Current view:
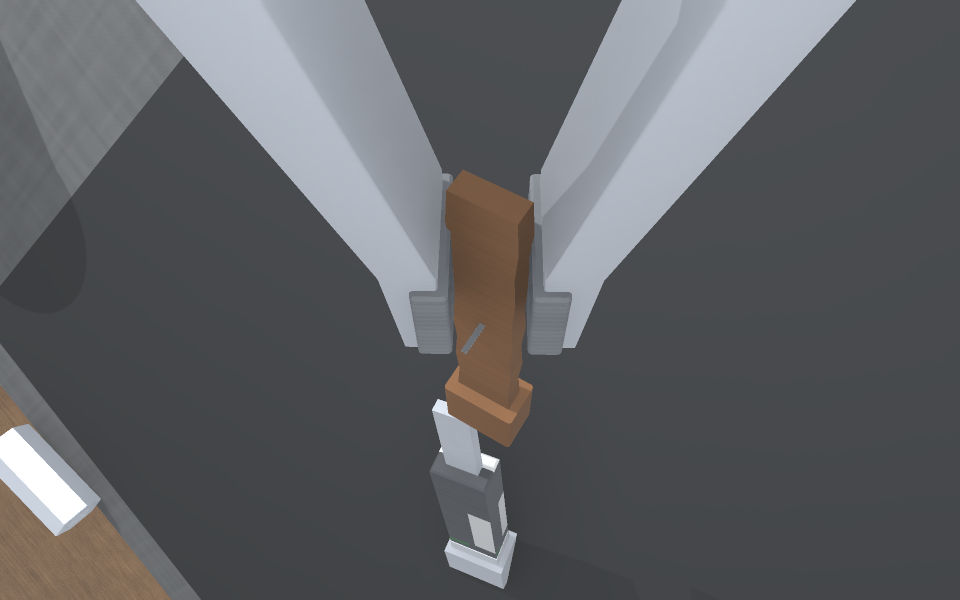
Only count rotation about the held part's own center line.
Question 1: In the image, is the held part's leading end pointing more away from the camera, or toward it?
away
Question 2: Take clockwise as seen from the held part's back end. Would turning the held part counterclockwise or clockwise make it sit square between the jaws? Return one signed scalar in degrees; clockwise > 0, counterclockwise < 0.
-30.3
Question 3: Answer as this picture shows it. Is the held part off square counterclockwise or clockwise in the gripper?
clockwise
